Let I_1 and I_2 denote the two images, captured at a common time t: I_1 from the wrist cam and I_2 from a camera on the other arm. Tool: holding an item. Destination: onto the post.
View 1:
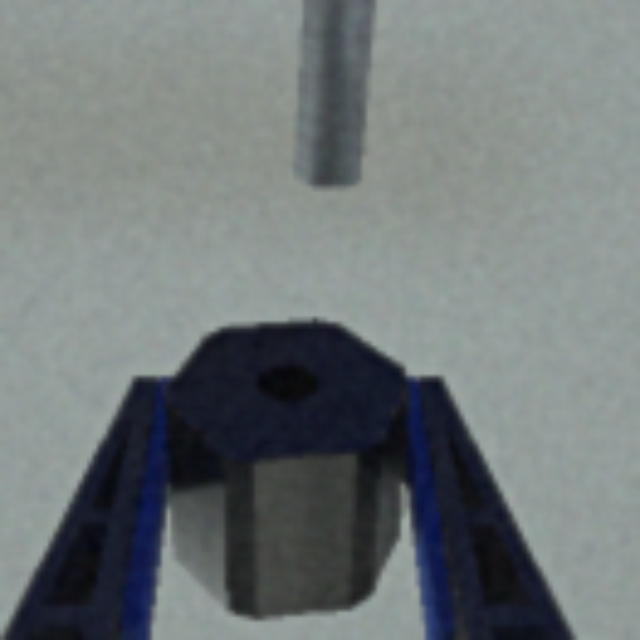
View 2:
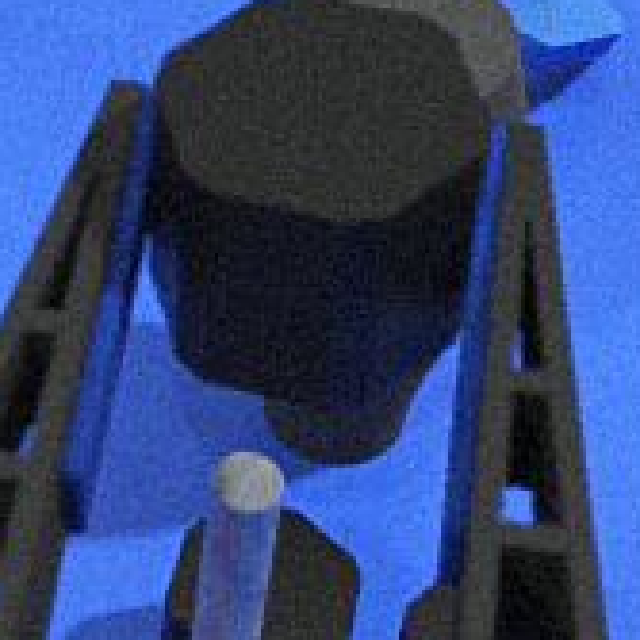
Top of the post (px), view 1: (327, 175)
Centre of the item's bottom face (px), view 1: (287, 383)
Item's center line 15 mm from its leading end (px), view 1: (286, 487)
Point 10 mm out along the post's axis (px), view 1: (320, 263)
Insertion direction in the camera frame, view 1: [0.05, -0.88, -0.47]
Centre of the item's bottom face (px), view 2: (304, 294)
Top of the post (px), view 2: (247, 481)
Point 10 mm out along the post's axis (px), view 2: (256, 418)
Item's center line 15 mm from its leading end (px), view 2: (315, 171)
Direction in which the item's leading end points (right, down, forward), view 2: [0.04, 0.69, 0.73]
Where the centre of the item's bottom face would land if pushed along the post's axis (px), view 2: (277, 468)
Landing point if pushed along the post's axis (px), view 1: (300, 165)

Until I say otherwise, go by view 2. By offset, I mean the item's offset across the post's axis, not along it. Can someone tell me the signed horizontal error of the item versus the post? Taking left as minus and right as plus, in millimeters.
+2.6 mm

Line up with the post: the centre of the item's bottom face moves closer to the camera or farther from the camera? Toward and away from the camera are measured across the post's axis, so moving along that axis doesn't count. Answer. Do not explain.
Closer

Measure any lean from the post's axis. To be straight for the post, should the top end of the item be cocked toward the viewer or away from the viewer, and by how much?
Toward the viewer, 3°

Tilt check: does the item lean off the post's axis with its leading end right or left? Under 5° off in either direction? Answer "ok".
ok

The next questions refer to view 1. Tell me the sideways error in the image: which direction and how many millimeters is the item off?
Left, 2.7 mm

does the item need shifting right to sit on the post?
yes
